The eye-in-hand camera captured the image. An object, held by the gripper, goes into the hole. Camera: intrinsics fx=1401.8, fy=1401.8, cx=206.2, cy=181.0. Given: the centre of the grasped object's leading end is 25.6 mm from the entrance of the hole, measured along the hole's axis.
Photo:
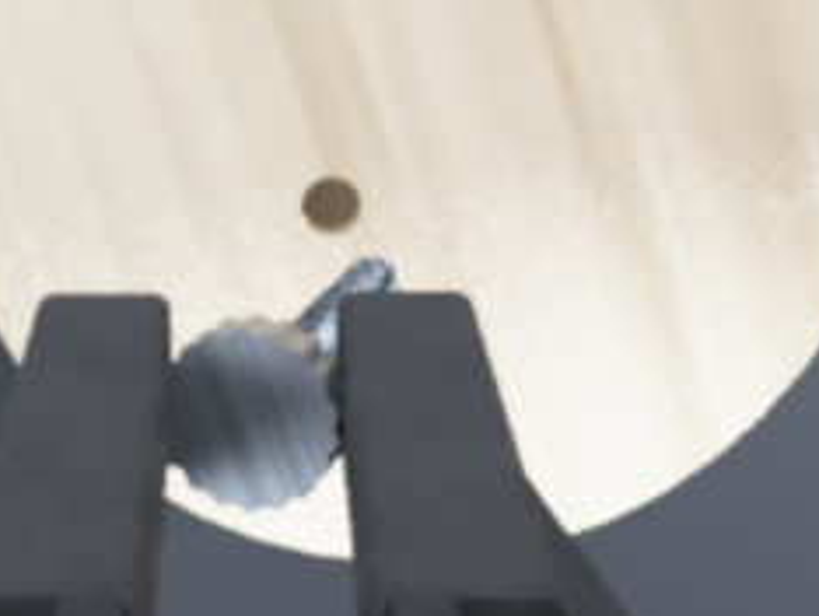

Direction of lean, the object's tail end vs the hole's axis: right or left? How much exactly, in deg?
Left, 17°
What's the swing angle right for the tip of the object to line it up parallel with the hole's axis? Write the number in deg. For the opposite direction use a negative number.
-17
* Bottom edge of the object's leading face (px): (373, 308)
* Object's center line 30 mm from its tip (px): (279, 384)
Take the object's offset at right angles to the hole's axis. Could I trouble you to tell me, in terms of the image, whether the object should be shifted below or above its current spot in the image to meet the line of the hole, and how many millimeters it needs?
Above, 1.7 mm
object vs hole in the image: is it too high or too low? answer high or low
low
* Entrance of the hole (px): (331, 206)
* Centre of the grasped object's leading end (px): (373, 281)
